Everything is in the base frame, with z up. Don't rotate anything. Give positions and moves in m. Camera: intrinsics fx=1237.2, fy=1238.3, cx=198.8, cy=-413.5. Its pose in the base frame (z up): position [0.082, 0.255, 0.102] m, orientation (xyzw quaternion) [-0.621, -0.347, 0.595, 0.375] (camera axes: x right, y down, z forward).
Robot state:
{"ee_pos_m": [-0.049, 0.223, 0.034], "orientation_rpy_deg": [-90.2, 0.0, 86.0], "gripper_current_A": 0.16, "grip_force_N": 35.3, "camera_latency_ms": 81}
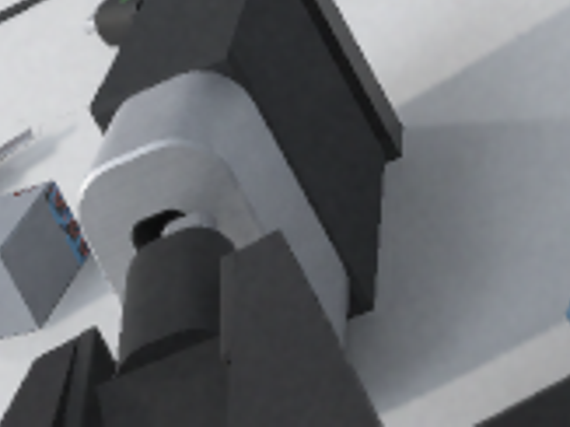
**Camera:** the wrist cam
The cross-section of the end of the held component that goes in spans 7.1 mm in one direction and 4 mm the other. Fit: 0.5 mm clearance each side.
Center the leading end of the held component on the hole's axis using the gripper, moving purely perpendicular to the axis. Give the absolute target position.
[-0.050, 0.219, 0.034]
